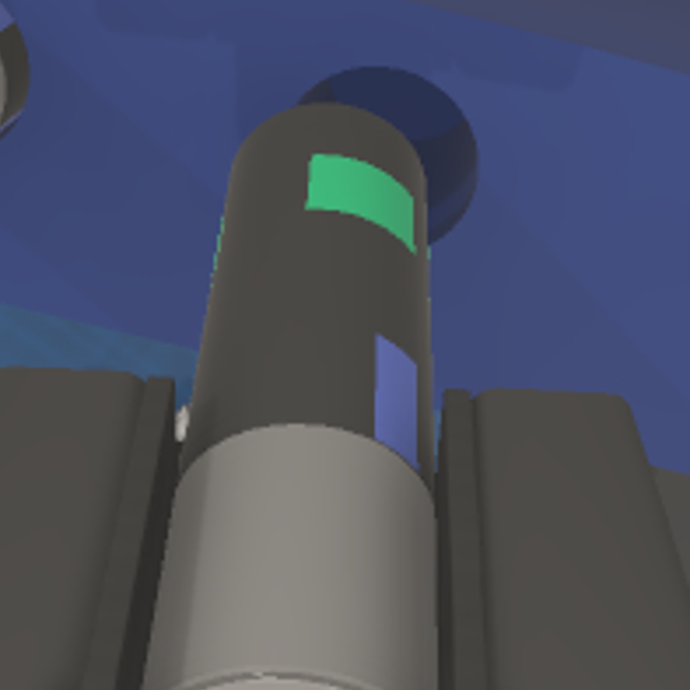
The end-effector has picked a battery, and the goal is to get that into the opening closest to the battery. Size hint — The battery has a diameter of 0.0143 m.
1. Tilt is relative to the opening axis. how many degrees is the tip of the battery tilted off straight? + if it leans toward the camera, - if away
+11°
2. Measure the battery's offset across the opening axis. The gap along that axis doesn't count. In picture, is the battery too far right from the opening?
No
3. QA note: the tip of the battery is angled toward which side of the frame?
Left
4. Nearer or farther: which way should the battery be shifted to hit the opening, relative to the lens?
Nearer
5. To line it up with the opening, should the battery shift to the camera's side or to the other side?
the camera's side
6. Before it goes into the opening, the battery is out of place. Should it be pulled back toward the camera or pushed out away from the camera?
Pulled back
